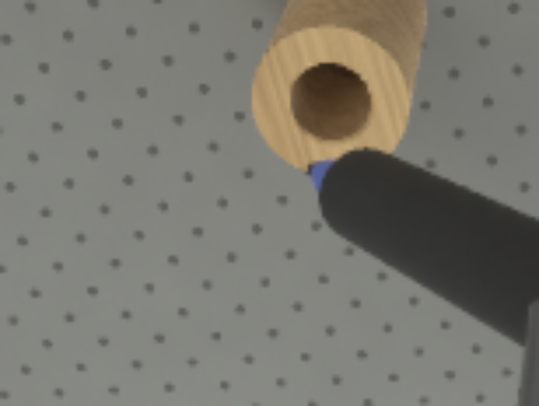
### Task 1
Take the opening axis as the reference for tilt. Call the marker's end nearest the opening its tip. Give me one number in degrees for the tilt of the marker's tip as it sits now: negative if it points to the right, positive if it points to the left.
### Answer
+22°

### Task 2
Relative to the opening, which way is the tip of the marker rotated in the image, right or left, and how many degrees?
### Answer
Left, 22 degrees

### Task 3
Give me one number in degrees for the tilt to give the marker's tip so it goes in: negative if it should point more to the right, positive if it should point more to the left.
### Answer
-22°

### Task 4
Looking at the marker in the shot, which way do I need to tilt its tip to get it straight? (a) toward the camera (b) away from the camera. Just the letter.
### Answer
a

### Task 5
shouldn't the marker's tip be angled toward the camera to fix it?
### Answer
yes
